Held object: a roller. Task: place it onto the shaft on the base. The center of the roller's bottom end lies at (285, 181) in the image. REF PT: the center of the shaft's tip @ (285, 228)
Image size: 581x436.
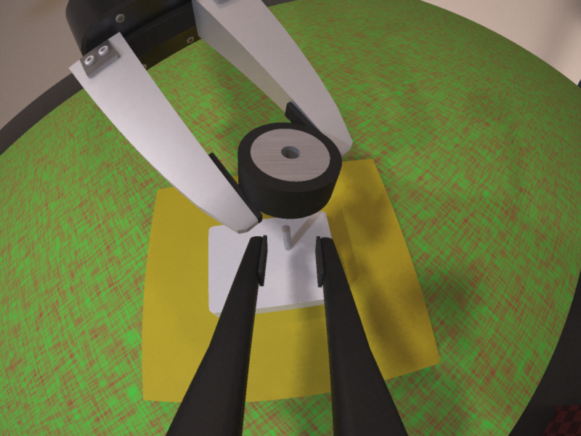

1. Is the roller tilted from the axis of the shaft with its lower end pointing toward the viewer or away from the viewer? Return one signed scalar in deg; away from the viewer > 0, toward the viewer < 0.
-3

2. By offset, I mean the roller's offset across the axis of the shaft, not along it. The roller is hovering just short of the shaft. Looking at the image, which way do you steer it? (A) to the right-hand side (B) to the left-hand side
B

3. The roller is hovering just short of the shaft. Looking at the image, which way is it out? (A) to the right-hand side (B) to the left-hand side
A

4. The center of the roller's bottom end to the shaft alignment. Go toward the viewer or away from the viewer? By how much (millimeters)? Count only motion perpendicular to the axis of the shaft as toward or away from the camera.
Away, 11 mm

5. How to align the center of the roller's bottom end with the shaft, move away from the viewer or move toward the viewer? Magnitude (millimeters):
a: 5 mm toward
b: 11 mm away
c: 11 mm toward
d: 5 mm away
b

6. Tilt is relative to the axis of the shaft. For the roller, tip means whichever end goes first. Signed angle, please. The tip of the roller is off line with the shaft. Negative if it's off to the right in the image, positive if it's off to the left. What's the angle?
10°

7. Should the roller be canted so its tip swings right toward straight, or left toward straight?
Right

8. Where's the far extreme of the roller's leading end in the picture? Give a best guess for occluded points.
(281, 150)

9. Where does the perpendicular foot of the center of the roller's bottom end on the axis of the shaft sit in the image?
(277, 162)

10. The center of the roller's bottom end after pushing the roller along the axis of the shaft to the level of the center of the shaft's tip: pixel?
(292, 244)
